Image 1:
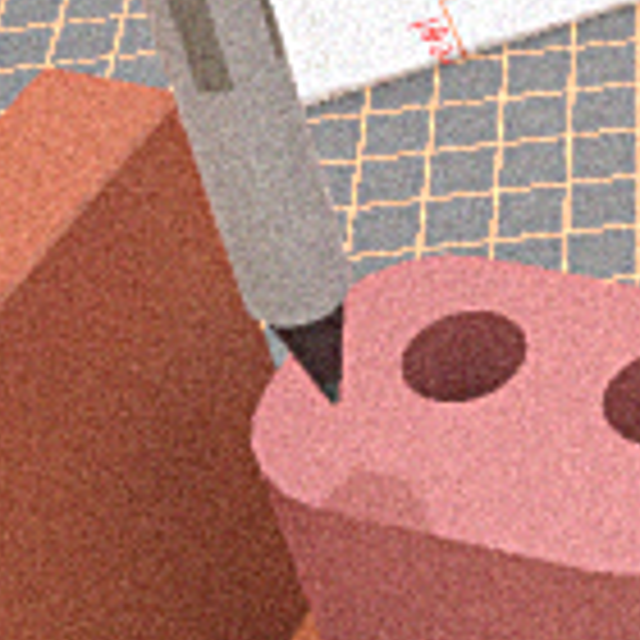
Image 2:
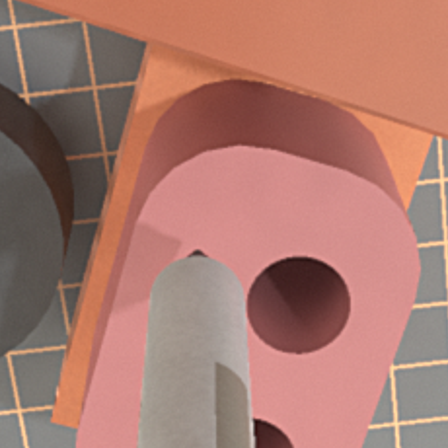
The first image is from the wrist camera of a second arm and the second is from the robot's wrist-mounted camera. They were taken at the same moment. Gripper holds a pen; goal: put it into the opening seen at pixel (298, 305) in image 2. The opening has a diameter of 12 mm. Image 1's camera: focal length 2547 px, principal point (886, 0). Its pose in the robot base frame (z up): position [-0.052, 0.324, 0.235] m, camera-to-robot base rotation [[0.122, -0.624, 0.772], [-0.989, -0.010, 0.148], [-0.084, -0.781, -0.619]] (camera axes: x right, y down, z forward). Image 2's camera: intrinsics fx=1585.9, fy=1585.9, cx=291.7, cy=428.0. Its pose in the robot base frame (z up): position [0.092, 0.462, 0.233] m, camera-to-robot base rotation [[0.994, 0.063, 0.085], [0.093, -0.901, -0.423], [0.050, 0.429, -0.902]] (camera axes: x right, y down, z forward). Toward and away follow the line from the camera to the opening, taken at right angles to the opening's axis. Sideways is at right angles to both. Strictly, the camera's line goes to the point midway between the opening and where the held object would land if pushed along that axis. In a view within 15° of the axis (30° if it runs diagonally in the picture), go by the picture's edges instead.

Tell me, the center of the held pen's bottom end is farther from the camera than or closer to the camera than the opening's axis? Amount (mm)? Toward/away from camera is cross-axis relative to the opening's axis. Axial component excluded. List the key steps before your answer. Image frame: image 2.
Image 2: leading end at (197, 253), opening at (298, 305)
Image 1: leading end at (335, 401), opening at (464, 355)
Let g be the gap along the axis, d the offset away from image 2's camera, and s the offset to the right in image 2
s ≈ -10.7 mm
In image 2 it looks -7.2 mm out along the axis: 0.36 g + 0.93 d + 0.08 s = -7.2
In image 1 it looks -0.8 mm out along the axis: 0.72 g - 0.2 d + 0.67 s = -0.8
Solving: g = 6.3 mm, d = -9.3 mm
Answer: Closer, 9.3 mm
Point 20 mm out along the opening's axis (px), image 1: (422, 200)
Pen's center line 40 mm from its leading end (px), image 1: (225, 59)
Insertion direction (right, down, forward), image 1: [0.08, 0.78, 0.62]
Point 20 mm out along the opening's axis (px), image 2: (309, 375)
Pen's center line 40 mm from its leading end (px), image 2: (196, 408)
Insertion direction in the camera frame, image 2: [-0.05, -0.43, 0.90]
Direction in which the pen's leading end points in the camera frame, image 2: [-0.05, -0.43, 0.90]
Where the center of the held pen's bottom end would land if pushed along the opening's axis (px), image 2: (197, 234)
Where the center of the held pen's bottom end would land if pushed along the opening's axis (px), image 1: (350, 449)
